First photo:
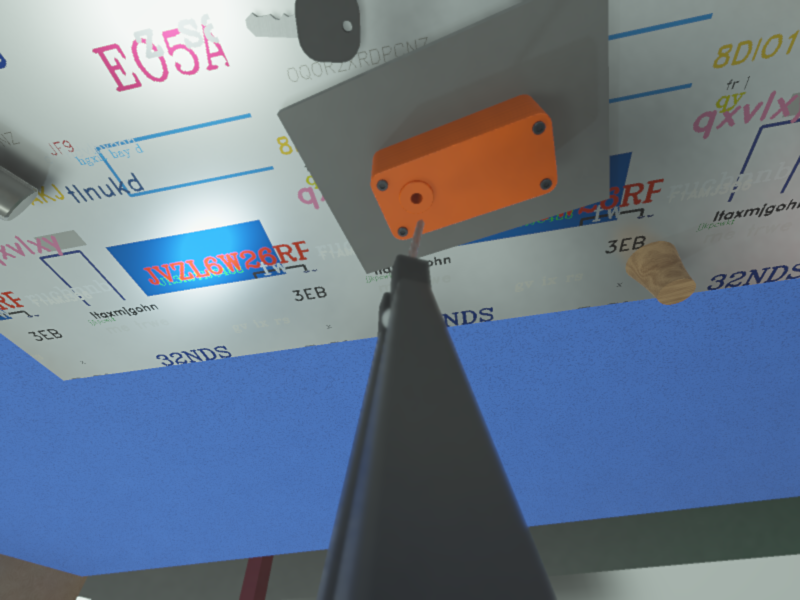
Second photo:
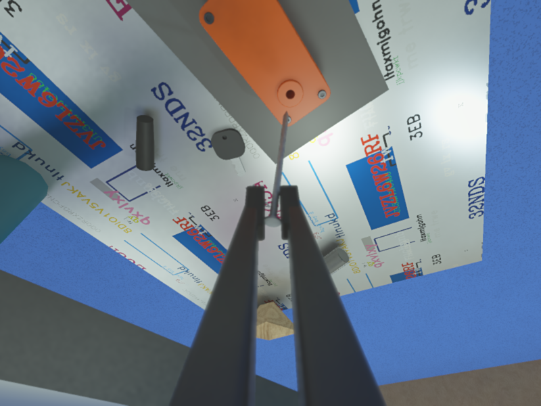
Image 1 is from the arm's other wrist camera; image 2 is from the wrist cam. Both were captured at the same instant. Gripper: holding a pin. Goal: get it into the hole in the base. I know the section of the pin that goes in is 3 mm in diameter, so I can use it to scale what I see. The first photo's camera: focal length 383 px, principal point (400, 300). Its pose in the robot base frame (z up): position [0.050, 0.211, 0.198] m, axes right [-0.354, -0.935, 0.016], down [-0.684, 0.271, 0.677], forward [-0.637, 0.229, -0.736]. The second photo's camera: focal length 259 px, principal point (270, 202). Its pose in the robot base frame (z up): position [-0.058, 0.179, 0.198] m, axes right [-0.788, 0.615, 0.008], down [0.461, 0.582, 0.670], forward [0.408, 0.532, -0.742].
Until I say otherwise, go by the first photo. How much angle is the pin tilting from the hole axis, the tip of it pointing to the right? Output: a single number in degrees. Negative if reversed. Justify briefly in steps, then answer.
Tip at (421, 219)
30 mm back along its center line: (413, 250)
If it were straight, that would be at (426, 264)
The difference has a component of 11.5 px to the left
At about 2.89 px/mm, that's 11.5 / 2.89 = 4.0 mm
Its back end leans asin(4.0 / 30) = 8° that way, so its tip points to the right
Final answer: 8

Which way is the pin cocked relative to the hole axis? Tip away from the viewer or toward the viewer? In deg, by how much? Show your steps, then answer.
Tip at (421, 219)
30 mm back along its center line: (413, 250)
If it were straight, that would be at (426, 264)
The difference has a component of 13.5 px toward the viewer
At about 2.33 px/mm, that's 13.5 / 2.33 = 5.8 mm
Its back end leans asin(5.8 / 30) = 11° that way, so its tip points away from the viewer
Final answer: Away, 11 degrees

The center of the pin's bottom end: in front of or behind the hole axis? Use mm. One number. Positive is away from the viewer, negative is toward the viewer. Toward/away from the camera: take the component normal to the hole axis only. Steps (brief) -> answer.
The first photo: tip at (421, 219), hole at (416, 198)
The second photo: tip at (286, 111), hole at (290, 94)
Let g be the gap along the axis, d the offset away from the first photo's camera, and s the offset to the right in the first photo
s ≈ 1.2 mm
In the first photo it looks 8.5 mm out along the axis: 0.47 g + 0.88 d - 0.01 s = 8.5
In the second photo it looks -3.5 mm across the axis (right is positive): 0.98 d - 0.19 s = -3.5
Solving: g = 24.4 mm, d = -3.3 mm
Final answer: -3.3
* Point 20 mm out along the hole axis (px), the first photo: (418, 221)
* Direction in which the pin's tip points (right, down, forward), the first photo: [0.14, -0.53, 0.84]
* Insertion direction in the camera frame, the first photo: [-0.02, -0.68, 0.74]
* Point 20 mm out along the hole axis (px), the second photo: (292, 107)
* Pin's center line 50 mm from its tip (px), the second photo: (277, 180)
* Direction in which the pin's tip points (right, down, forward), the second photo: [0.11, -0.80, 0.59]
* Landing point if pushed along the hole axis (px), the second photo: (284, 94)
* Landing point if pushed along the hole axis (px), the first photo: (418, 191)

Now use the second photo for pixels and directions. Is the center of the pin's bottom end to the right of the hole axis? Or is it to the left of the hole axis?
Left

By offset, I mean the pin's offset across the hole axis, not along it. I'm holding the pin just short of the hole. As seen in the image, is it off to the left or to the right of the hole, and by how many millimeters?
To the left, 3.5 mm
